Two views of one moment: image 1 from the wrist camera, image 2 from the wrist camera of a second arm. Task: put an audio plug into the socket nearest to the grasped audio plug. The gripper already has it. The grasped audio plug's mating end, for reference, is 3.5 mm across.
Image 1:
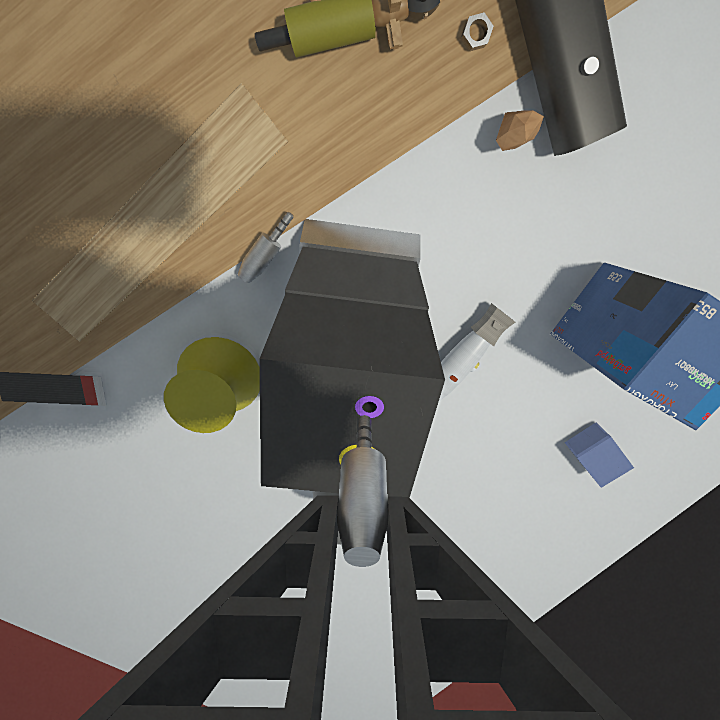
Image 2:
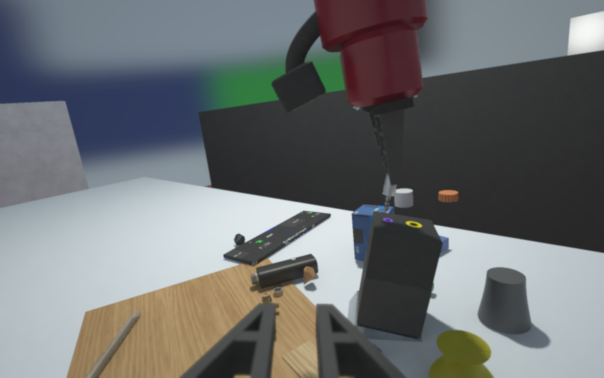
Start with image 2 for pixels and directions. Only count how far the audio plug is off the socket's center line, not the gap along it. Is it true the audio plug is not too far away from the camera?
Yes
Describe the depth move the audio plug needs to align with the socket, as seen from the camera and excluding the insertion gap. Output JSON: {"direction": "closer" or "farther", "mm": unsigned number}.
{"direction": "farther", "mm": 2.0}
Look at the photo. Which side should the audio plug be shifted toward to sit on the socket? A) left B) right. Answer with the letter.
B
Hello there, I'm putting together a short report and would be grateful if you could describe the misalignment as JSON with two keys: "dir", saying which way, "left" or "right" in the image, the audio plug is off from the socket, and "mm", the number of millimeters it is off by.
{"dir": "left", "mm": 3.0}
